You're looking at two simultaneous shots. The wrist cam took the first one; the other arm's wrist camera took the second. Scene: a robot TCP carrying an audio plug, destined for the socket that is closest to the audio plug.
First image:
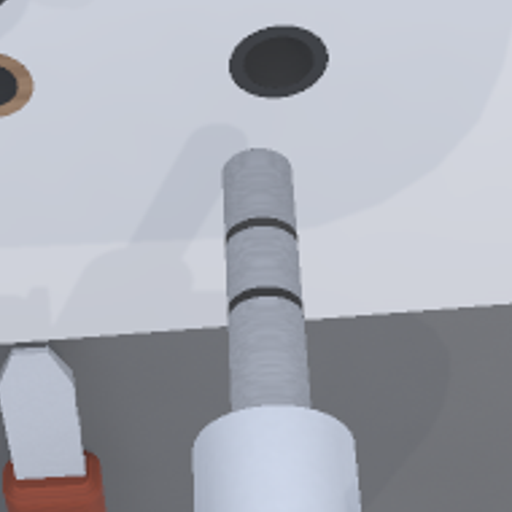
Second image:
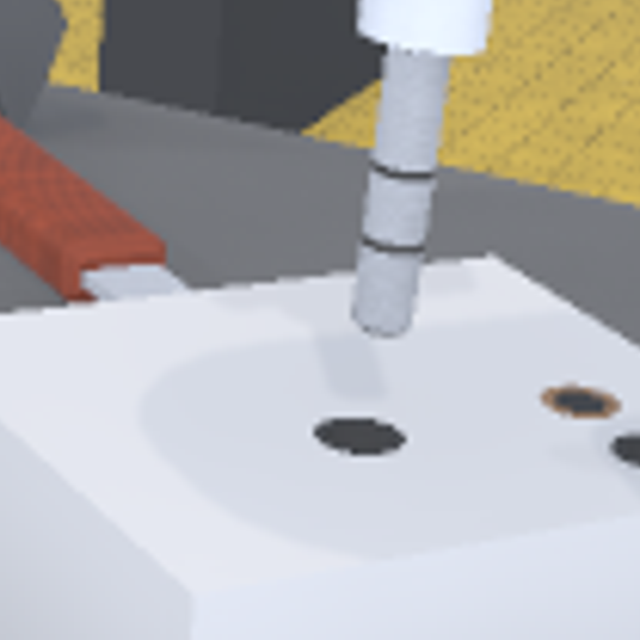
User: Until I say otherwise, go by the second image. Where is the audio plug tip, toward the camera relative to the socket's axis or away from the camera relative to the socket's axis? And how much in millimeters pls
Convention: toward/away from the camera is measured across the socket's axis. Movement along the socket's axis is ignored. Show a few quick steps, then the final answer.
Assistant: The second image: tip at (380, 329), socket at (359, 436)
The first image: tip at (256, 164), socket at (278, 62)
Let g be the gap along the axis, d the offset away from the second image's camera, and s the offset to the right in the second image
s ≈ 1.1 mm
In the second image it looks 11.0 mm out along the axis: 0.92 g + 0.39 d = 11.0
In the first image it looks -3.4 mm across the axis (right is positive): -0.64 d - 0.77 s = -3.4
Solving: g = 10.3 mm, d = 4.0 mm
So: Away, 4.0 mm
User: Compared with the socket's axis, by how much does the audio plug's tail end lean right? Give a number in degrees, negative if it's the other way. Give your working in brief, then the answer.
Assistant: Tip at (380, 329)
30 mm back along its center line: (421, 36)
If it were straight, that would be at (407, 36)
The difference has a component of 14.6 px right
At about 10.32 px/mm, that's 14.6 / 10.32 = 1.4 mm
Its tail end leans asin(1.4 / 30) = 3° that way, so its tip points left
So: 3
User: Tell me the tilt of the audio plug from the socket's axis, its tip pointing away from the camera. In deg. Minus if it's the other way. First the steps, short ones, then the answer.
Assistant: If it were straight, the audio plug would be seen about 69° from end-on
It's seen about 71° from end-on
Its tail end leans 71 - 69 = 2° away from the camera, so its tip points toward the camera
So: -2
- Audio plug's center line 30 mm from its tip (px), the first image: (273, 449)
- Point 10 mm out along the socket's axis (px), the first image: (290, 138)
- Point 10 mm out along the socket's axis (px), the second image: (368, 344)
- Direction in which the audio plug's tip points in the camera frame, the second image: [-0.16, 0.86, 0.48]
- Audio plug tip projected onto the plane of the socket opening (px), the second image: (372, 421)
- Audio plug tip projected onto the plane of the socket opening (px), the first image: (246, 86)
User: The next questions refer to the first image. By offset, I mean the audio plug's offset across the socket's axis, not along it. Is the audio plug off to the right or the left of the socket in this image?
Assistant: The left
